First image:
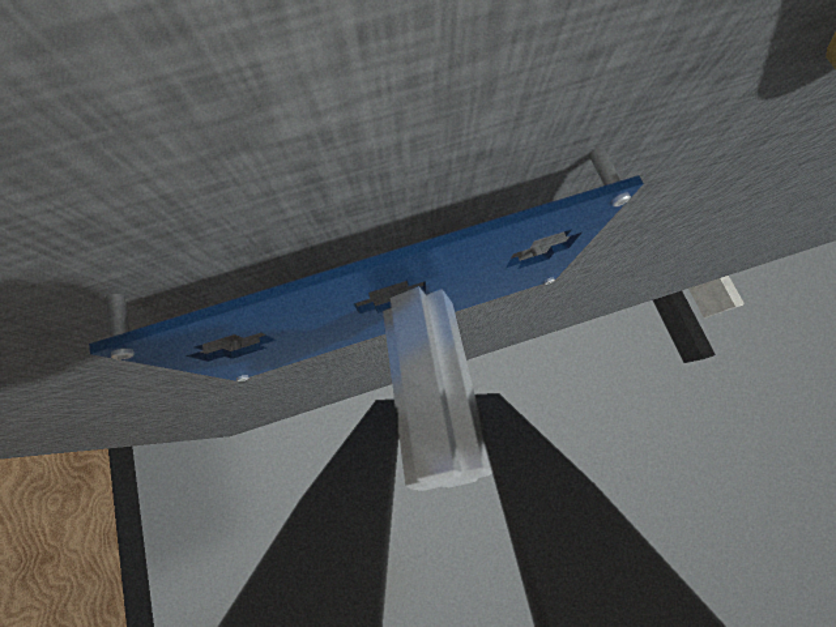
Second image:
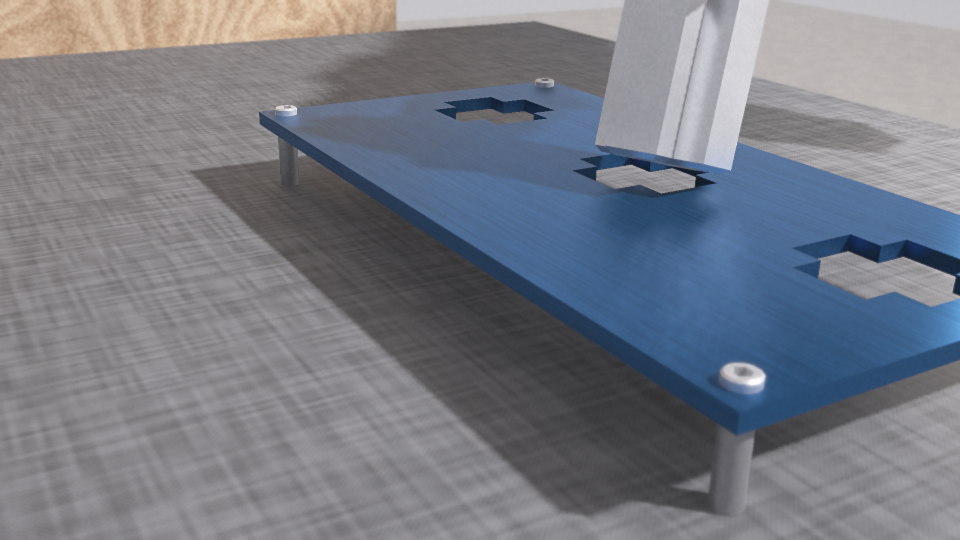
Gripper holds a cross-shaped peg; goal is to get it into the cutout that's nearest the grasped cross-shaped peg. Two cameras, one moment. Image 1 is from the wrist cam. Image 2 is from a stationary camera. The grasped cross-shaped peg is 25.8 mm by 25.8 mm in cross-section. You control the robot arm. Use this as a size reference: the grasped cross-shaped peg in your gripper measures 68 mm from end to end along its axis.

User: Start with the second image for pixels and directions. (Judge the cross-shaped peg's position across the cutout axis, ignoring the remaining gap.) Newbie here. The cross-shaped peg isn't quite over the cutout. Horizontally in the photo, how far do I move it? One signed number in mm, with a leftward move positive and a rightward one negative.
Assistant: +3 mm

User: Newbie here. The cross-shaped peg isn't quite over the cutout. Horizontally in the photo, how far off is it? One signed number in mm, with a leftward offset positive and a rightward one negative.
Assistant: -3 mm

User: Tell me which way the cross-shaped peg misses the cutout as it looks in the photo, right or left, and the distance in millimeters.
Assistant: Right, 3 millimeters

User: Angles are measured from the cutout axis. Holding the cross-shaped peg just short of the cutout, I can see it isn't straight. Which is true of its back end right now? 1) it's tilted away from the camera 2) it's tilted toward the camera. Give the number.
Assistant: 1

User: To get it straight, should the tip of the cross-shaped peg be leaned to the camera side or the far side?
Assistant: Lean it 17° to the far side.

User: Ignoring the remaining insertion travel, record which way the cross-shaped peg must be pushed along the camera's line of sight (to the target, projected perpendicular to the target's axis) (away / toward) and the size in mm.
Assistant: Away, 10 mm

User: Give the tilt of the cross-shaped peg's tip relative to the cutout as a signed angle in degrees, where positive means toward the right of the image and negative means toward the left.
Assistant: -7°
